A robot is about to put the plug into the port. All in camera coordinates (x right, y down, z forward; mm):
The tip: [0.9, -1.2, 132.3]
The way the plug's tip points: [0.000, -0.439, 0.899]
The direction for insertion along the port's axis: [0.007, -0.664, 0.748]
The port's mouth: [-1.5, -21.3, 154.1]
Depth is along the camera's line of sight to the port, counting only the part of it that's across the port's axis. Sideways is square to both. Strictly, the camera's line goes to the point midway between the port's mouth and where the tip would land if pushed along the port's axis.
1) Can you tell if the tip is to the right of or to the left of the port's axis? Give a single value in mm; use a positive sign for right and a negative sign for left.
3

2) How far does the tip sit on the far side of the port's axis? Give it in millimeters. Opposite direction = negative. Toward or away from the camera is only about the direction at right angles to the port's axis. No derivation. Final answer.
1

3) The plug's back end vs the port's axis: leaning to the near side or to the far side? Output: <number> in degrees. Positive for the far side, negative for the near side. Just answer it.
-15.6
